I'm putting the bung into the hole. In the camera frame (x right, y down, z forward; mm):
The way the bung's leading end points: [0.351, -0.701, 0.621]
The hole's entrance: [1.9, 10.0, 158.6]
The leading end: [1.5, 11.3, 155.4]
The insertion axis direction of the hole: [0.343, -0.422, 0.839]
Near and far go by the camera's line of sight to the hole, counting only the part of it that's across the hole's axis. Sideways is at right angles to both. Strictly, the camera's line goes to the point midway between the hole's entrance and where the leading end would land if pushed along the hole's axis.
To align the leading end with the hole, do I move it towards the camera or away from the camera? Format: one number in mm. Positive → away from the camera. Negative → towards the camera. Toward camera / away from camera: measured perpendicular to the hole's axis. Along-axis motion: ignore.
1
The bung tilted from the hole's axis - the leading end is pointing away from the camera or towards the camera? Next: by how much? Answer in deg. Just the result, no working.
towards, 19 deg
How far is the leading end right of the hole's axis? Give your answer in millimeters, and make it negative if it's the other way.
1
